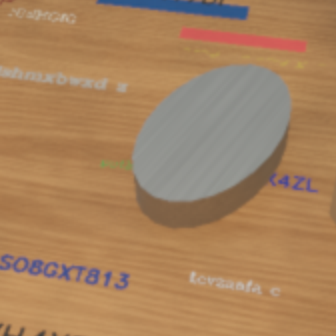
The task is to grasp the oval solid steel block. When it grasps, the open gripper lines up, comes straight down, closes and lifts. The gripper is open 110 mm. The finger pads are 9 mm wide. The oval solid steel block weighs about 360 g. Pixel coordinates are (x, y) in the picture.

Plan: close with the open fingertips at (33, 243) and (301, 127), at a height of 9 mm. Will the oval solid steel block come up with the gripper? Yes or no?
No
